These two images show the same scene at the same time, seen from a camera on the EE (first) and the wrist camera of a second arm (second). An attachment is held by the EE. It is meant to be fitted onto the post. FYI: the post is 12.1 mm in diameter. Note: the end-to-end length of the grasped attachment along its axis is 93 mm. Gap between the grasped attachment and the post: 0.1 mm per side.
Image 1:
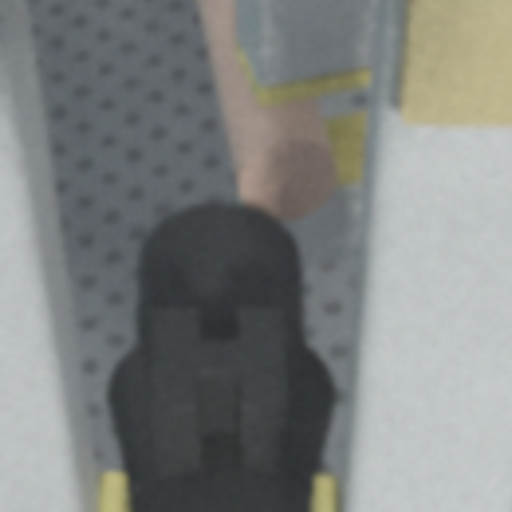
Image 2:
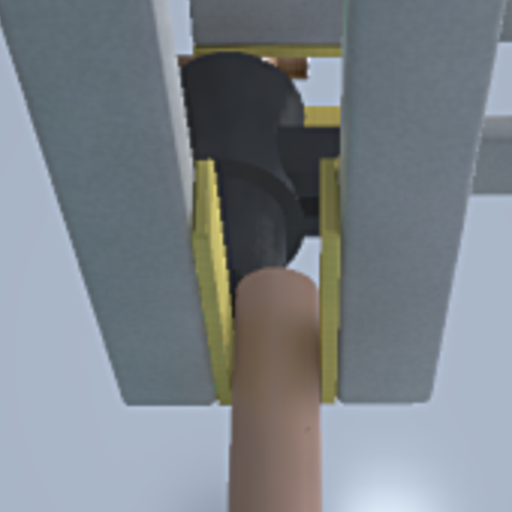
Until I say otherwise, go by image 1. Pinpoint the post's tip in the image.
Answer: [288, 181]
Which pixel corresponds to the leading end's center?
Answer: [220, 266]
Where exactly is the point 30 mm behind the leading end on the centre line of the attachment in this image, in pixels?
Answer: [222, 452]
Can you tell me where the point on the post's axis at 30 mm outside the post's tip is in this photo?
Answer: [333, 365]
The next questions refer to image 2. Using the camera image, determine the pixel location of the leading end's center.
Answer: [216, 320]
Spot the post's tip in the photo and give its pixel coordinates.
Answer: [277, 295]
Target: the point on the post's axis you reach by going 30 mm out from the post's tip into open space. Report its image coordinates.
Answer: [279, 150]
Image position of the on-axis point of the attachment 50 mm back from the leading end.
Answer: [231, 130]
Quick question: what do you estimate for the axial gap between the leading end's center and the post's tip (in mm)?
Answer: 2.7 mm
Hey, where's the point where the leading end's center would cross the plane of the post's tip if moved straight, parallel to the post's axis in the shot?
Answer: [215, 334]
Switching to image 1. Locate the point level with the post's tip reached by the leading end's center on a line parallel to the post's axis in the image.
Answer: [216, 251]
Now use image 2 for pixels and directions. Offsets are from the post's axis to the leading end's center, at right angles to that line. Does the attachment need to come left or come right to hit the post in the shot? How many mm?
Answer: Right, 8.9 mm
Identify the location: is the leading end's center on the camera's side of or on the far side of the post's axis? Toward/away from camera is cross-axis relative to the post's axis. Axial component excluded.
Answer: far side
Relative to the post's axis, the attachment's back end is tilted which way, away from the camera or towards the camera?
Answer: away
